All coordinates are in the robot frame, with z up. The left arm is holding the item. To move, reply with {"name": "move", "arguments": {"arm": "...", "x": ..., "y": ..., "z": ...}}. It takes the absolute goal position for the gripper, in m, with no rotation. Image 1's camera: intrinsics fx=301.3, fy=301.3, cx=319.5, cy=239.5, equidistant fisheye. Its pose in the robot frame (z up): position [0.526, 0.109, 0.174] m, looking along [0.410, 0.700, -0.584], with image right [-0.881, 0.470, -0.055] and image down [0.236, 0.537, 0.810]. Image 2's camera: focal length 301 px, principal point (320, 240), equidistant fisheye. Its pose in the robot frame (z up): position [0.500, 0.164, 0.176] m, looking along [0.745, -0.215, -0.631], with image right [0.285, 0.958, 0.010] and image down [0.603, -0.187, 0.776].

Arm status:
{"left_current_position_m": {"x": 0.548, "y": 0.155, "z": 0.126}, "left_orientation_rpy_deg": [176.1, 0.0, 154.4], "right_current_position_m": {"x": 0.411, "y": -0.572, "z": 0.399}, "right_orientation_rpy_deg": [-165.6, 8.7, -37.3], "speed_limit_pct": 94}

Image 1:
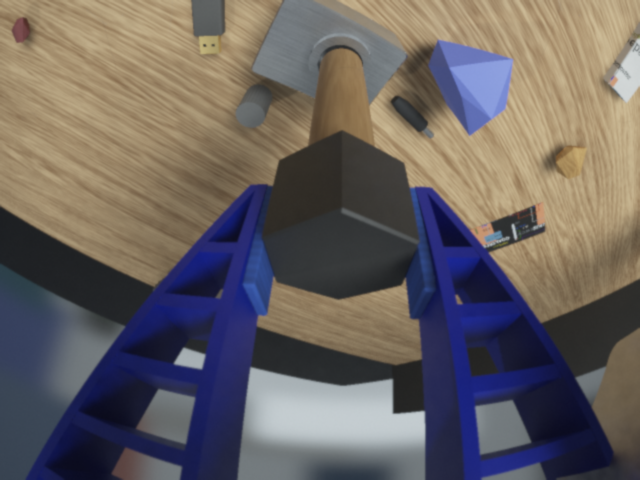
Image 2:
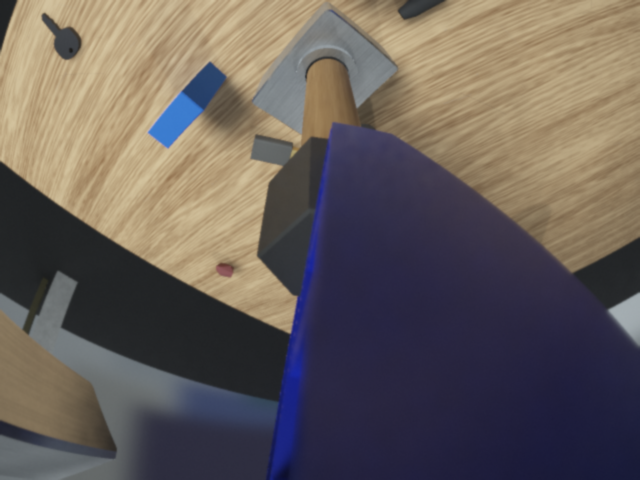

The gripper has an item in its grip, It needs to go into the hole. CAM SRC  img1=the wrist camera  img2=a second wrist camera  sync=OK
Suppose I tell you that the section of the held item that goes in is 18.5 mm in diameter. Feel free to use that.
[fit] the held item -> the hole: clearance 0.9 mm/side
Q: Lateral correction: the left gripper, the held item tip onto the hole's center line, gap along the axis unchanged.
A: {"name": "move", "arguments": {"arm": "left", "x": 0.548, "y": 0.155, "z": 0.126}}
